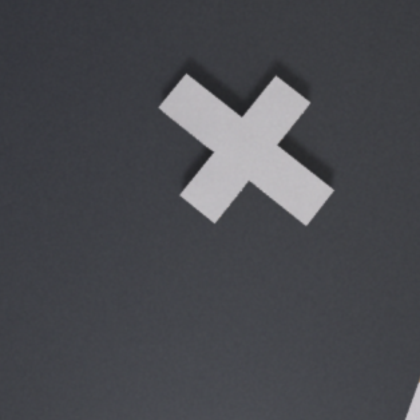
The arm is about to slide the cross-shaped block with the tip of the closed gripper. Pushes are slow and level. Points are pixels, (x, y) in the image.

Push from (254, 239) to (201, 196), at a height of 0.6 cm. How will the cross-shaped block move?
It slides, and turns clockwise by about 25° (seen from above).
